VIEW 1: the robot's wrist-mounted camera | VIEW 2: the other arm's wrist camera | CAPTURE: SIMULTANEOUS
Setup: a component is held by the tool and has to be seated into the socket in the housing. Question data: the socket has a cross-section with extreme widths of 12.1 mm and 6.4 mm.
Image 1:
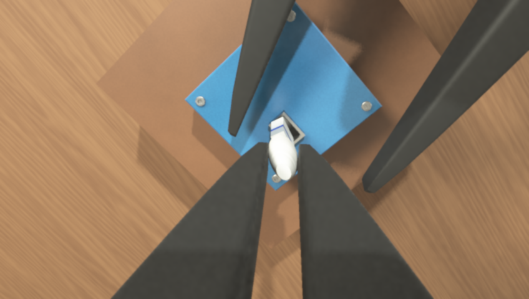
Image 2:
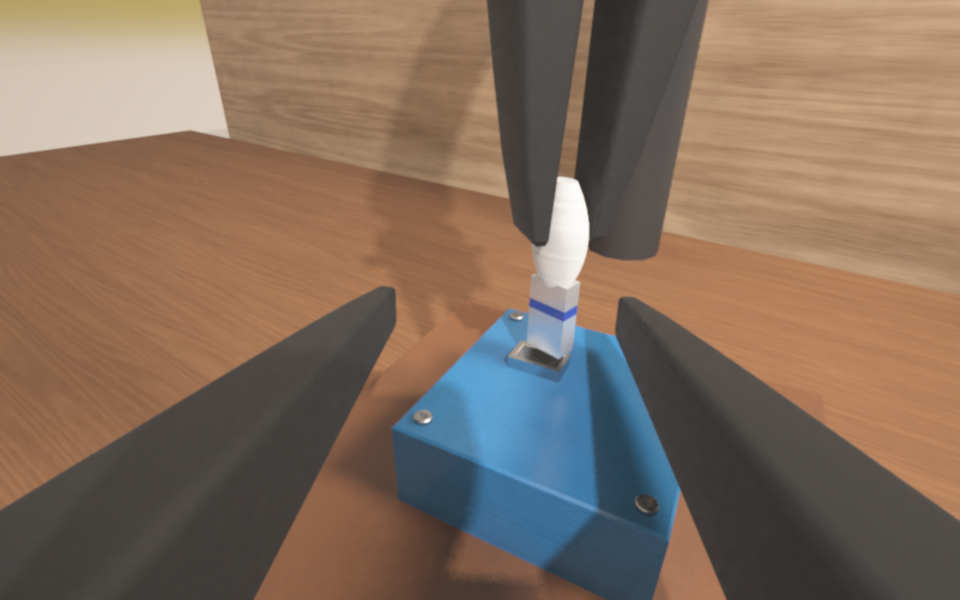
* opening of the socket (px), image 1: (287, 130)
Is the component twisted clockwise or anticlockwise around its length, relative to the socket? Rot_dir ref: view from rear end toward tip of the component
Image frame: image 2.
clockwise
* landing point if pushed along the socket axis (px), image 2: (548, 355)
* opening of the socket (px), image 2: (539, 355)
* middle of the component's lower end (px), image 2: (549, 347)
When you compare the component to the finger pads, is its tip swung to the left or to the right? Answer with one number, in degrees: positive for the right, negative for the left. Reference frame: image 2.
2
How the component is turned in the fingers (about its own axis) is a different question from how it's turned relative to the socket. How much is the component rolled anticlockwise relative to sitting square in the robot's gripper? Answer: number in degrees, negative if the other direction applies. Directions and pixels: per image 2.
27
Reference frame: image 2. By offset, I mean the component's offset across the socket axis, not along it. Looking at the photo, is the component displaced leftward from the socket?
No
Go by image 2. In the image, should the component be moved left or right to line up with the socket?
Left
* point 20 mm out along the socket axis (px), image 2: (544, 292)
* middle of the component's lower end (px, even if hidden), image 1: (282, 129)
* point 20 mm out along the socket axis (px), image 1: (287, 145)
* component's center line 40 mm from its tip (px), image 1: (283, 163)
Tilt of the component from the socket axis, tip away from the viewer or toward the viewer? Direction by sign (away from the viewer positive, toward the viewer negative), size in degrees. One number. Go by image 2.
0
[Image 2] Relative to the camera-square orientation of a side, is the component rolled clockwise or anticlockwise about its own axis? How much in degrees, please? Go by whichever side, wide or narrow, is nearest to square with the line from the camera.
clockwise, 35°
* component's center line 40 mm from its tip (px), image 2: (561, 208)
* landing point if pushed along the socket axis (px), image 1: (282, 127)
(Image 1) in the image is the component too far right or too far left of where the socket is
too far left
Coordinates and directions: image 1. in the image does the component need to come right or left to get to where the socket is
right
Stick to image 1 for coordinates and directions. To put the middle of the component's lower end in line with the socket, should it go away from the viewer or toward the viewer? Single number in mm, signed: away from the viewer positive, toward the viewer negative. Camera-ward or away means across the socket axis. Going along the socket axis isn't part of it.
1
